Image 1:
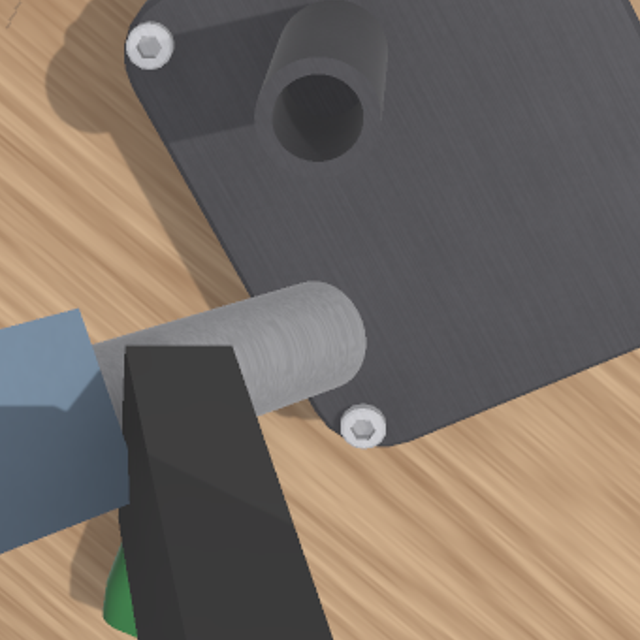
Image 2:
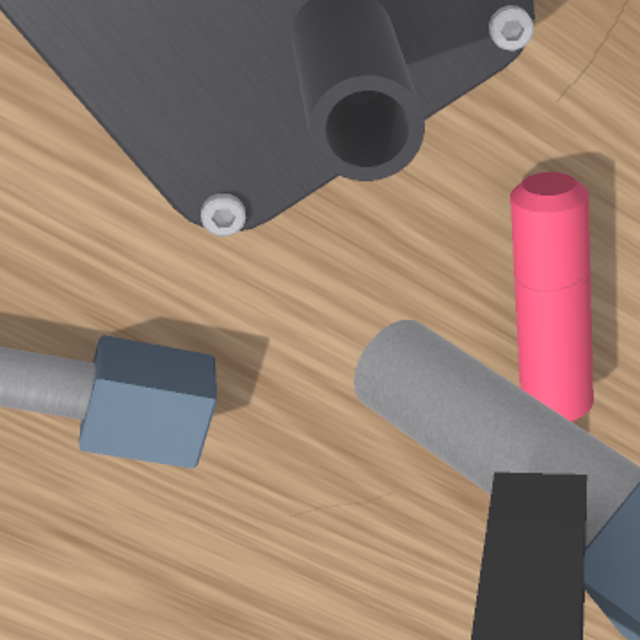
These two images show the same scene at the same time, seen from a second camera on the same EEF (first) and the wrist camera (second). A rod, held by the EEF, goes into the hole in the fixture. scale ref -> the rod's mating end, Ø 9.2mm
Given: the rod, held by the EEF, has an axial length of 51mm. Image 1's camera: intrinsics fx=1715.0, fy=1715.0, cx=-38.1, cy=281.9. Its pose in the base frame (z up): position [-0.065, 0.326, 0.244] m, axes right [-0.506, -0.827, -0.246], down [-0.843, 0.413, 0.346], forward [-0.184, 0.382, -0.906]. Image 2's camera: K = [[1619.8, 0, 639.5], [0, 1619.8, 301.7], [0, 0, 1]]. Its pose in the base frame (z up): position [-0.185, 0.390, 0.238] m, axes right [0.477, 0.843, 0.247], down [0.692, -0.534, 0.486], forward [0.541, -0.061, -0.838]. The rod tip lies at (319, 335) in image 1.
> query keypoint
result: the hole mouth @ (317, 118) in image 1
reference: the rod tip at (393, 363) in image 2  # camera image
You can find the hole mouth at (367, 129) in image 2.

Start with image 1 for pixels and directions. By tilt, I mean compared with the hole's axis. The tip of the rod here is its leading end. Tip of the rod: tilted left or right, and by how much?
Right by 33°
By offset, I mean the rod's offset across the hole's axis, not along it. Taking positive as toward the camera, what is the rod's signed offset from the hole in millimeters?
-2.0 mm
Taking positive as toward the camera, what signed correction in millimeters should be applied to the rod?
+2.0 mm
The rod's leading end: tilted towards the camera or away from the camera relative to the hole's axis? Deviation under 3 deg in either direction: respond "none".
none
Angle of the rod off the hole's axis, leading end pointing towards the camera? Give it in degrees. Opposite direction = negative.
-1
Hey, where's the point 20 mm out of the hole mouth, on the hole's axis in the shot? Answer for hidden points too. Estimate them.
(306, 167)
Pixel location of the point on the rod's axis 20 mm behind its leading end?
(163, 386)
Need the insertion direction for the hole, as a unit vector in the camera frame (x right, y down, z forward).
[0.25, -0.35, 0.91]
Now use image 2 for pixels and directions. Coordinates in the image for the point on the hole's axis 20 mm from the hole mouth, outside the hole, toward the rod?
(385, 198)
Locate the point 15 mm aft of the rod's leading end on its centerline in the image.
(502, 439)
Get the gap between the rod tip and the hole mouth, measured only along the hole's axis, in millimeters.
60.0
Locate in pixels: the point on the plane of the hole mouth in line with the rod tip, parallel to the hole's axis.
(335, 113)
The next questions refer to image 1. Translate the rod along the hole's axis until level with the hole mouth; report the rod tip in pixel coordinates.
(349, 140)
